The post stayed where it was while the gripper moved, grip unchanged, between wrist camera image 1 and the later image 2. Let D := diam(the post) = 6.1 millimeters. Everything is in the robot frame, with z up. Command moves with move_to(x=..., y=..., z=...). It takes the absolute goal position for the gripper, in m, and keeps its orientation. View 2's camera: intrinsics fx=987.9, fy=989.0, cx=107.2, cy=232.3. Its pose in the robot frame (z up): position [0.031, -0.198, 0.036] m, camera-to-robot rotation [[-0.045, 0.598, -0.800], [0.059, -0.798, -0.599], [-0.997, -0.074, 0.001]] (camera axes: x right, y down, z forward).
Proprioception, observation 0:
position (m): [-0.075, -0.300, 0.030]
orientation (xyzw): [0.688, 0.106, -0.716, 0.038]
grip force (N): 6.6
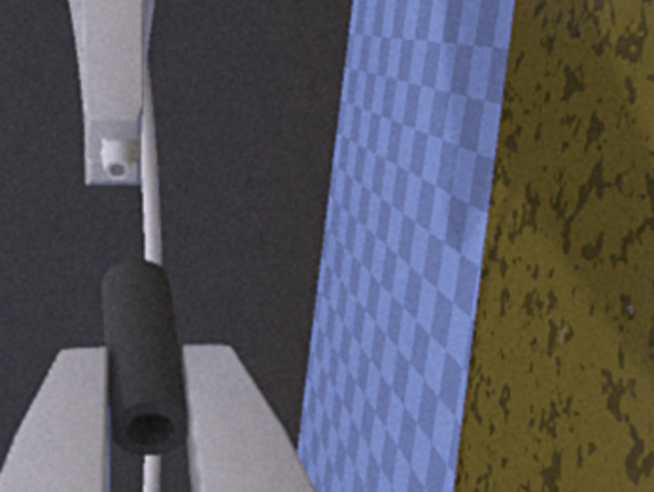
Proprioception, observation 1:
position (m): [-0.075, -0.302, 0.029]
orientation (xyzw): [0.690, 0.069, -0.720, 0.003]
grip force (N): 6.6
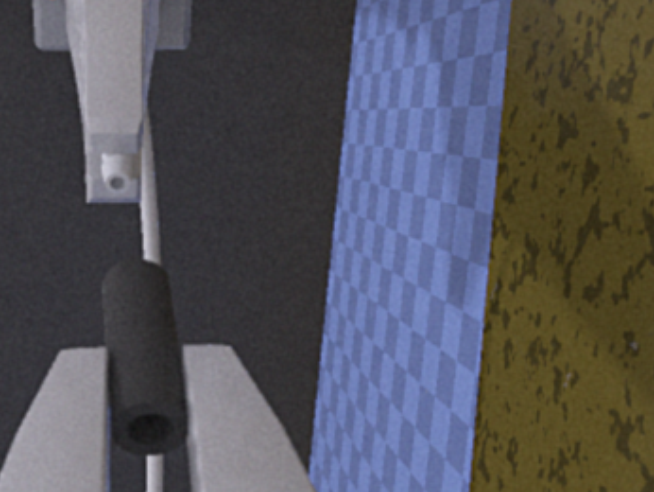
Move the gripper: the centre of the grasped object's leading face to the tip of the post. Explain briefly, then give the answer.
Now at [-0.075, -0.302, 0.029]
Move by [-0.029, 0.000, 0.004]
x: -0.075 - 0.029 = -0.104
y: -0.302 + 0.000 = -0.302
z: 0.029 + 0.004 = 0.033
=> move_to(x=-0.104, y=-0.302, z=0.033)
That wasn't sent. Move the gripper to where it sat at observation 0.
move_to(x=-0.075, y=-0.300, z=0.030)
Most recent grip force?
6.6 N
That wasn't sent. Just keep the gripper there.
move_to(x=-0.075, y=-0.302, z=0.029)
